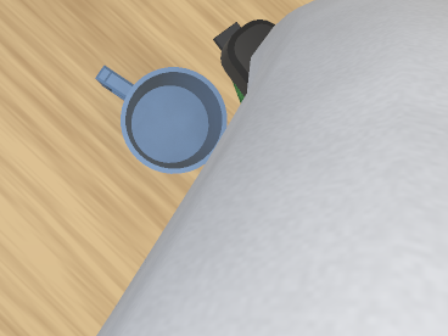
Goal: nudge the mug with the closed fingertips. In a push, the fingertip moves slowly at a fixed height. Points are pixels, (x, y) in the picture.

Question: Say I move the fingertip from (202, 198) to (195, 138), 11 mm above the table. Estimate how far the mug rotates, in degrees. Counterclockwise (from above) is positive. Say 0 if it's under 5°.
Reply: 29
